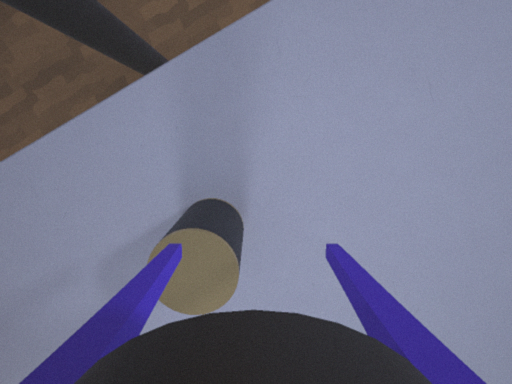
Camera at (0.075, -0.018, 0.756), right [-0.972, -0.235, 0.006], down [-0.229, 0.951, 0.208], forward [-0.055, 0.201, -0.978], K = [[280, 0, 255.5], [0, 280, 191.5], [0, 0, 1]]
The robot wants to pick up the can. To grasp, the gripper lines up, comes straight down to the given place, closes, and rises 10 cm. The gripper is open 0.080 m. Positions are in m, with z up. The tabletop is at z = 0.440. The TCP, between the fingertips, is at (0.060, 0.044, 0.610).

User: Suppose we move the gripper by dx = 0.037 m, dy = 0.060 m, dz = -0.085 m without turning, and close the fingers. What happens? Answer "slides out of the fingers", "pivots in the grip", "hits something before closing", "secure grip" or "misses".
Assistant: secure grip

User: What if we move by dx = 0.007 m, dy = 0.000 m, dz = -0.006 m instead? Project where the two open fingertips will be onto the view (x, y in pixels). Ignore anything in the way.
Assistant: (171, 242) and (310, 242)

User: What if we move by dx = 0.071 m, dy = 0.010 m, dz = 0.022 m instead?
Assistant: (17, 255) and (188, 255)

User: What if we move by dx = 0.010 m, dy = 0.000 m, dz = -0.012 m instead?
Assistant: (170, 237) and (304, 237)

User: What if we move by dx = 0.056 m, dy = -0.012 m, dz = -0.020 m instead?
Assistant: (103, 199) and (235, 199)
